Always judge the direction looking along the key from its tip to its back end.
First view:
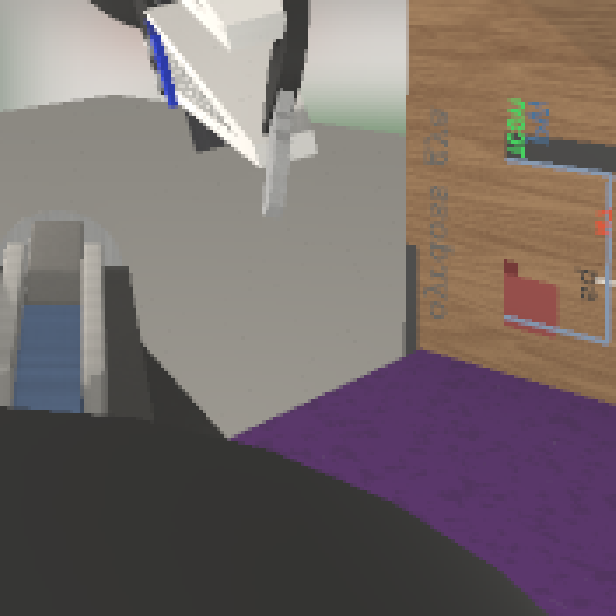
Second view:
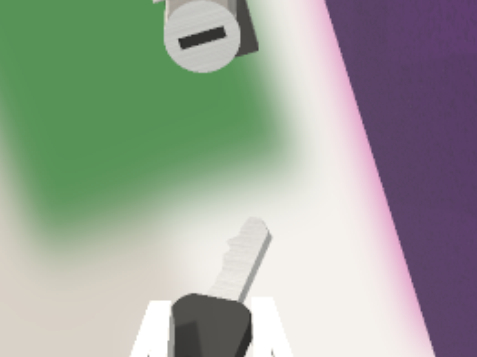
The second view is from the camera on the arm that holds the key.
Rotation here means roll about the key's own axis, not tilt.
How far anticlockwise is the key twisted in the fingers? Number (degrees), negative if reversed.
-26

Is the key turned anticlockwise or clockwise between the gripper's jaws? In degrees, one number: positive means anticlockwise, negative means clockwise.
-26
